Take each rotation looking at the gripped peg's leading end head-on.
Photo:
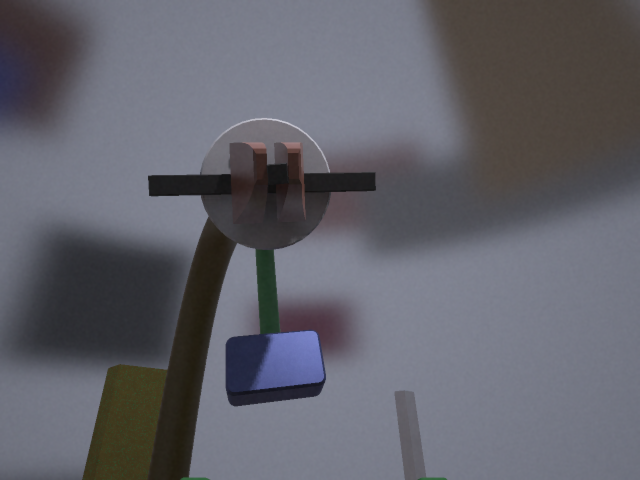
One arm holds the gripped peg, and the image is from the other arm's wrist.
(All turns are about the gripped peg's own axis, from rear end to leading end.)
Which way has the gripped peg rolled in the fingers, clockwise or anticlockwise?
anticlockwise
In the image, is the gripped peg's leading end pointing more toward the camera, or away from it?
toward
